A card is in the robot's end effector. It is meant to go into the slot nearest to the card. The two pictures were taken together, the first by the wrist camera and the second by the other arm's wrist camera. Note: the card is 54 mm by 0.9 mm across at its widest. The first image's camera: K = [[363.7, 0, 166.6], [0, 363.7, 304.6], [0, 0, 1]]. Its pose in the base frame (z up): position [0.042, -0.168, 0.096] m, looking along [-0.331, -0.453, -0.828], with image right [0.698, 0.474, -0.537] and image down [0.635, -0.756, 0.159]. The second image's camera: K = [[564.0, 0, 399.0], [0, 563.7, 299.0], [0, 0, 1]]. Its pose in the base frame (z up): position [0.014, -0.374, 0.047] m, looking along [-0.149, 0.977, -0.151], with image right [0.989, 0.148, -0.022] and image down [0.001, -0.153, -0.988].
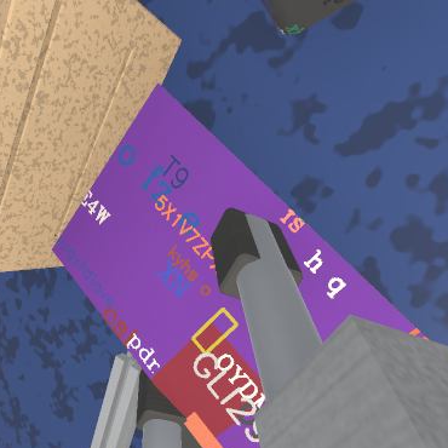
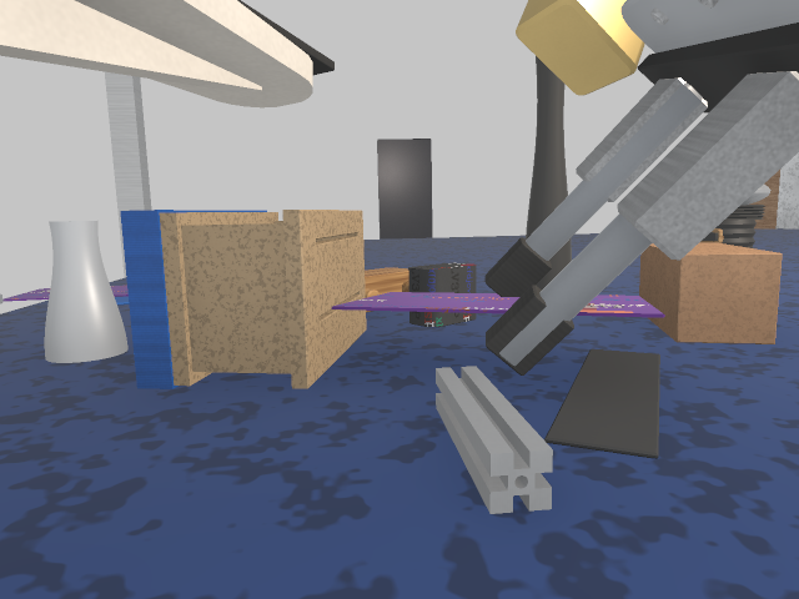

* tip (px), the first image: x=98, y=176
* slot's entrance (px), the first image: x=88, y=154
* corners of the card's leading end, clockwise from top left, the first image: x=153, y=87, x=155, y=89, x=55, y=245, x=53, y=245
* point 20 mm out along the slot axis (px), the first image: x=136, y=192
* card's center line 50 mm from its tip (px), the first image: x=220, y=314
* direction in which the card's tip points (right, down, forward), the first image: [-0.62, -0.74, 0.26]
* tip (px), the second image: x=364, y=299
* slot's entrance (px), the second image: x=343, y=304
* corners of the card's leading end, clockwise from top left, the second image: x=333, y=305, x=389, y=292, x=389, y=294, x=333, y=309
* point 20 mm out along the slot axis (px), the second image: x=402, y=304
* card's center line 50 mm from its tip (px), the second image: x=520, y=302
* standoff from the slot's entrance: 8 mm
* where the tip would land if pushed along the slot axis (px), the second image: x=341, y=299
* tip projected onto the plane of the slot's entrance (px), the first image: x=80, y=161

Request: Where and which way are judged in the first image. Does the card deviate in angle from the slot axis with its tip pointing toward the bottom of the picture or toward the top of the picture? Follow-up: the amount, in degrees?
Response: up, 8 degrees

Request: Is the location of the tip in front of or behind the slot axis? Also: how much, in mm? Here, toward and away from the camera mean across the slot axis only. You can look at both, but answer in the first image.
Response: in front, 1 mm

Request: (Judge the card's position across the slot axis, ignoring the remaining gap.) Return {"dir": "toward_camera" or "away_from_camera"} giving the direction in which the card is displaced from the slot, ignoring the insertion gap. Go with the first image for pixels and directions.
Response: {"dir": "toward_camera"}

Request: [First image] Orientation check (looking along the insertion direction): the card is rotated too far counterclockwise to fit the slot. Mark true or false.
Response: False

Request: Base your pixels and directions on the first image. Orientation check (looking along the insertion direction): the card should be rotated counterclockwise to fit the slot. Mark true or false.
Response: True

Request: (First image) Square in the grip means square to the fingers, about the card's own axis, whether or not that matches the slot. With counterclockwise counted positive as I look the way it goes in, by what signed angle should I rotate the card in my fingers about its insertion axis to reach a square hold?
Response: 15°

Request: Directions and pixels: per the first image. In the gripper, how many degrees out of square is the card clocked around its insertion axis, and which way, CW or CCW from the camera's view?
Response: 15° CW

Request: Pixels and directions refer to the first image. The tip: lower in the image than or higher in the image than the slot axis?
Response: lower

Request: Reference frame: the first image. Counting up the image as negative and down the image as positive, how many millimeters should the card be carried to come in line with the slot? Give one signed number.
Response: -3 mm

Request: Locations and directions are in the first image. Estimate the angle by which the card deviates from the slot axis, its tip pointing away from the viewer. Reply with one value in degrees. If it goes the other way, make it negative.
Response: -2

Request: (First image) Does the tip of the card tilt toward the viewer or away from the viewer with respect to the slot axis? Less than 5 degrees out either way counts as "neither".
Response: neither
